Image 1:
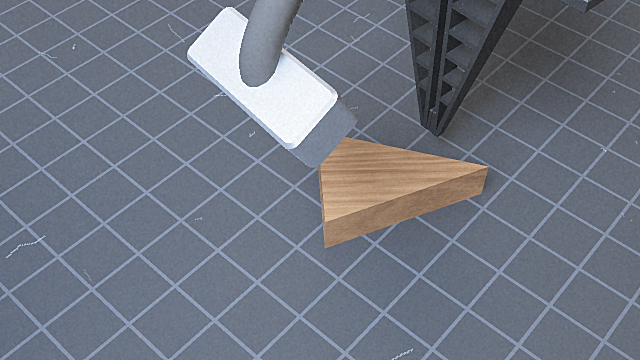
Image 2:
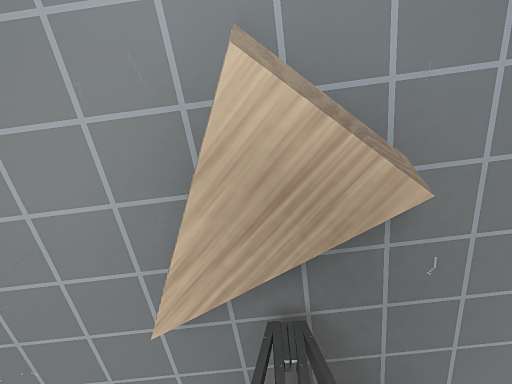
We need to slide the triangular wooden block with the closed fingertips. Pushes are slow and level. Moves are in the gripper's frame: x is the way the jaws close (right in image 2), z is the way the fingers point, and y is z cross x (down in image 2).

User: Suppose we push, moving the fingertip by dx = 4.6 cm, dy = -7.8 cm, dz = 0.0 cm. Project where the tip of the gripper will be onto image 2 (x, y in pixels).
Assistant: (491, 94)

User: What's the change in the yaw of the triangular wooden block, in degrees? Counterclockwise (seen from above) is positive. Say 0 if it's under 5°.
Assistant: 14

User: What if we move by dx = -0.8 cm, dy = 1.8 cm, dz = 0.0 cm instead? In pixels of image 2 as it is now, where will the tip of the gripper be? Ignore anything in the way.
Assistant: (263, 362)

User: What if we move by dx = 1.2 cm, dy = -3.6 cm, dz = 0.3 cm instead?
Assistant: (330, 232)
